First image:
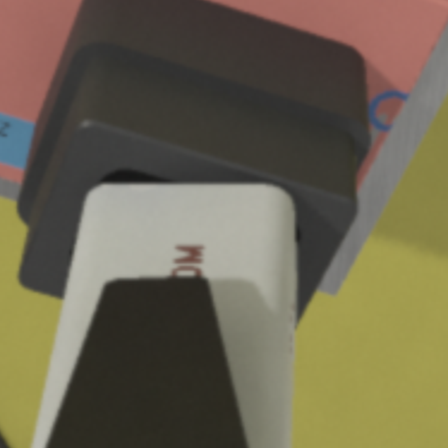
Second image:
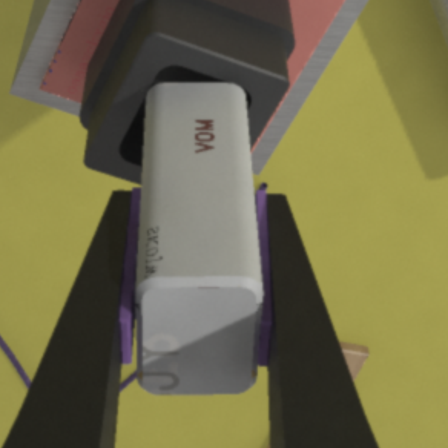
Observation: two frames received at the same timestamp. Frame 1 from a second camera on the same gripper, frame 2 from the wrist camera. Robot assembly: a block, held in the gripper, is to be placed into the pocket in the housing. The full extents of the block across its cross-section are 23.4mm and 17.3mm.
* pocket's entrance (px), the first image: (183, 247)
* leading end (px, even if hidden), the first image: (192, 237)
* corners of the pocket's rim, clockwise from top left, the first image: (107, 161), (309, 222), (255, 328), (61, 271)
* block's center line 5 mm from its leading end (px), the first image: (188, 268)
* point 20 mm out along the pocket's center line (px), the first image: (171, 383)
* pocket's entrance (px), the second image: (184, 125)
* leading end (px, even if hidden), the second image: (195, 132)
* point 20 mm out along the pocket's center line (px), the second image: (182, 209)
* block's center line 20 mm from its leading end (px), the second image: (196, 215)
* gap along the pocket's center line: 0.5 mm
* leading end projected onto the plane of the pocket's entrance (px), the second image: (195, 131)
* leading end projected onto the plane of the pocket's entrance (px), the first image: (192, 234)
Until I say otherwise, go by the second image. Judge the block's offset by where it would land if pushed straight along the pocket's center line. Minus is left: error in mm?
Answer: 2.0 mm
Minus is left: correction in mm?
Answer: -2.0 mm
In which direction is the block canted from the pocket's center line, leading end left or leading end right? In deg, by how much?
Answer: 1 deg left
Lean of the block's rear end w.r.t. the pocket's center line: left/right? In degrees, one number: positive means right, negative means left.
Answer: 1
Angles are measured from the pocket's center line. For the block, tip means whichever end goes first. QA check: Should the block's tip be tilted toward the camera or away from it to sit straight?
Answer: The tip should be tilted 2° toward the camera.
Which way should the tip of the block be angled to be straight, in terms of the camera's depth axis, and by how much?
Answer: Toward the camera, 2°
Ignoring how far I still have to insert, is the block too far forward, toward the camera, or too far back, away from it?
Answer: It's too far back.
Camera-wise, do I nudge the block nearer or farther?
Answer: nearer
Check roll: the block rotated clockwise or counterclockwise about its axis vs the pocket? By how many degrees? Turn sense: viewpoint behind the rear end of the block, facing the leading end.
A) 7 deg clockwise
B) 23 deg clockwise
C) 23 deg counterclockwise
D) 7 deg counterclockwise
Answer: C
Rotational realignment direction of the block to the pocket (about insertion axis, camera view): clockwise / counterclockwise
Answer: clockwise
